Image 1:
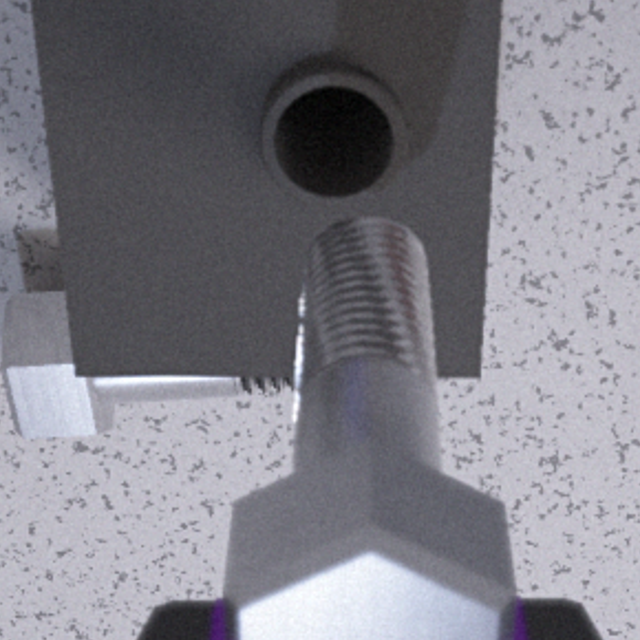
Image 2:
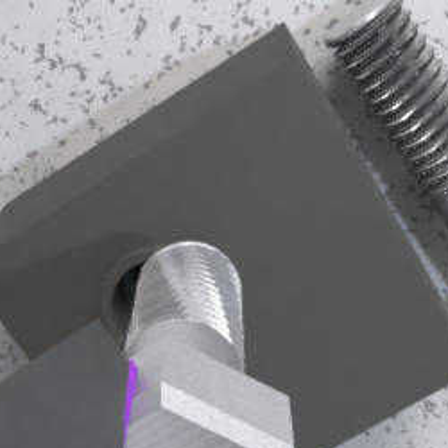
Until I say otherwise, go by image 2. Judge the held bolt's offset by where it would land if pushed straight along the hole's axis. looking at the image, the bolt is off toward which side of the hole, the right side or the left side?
the right side

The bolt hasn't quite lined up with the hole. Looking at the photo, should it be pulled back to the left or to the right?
It should be pulled back to the left.

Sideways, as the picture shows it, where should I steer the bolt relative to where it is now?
Further left

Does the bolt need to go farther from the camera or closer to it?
Farther from the camera, by 9 mm.

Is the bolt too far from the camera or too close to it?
Too close to the camera, by 9 mm.

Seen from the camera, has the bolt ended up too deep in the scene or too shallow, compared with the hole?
Too shallow
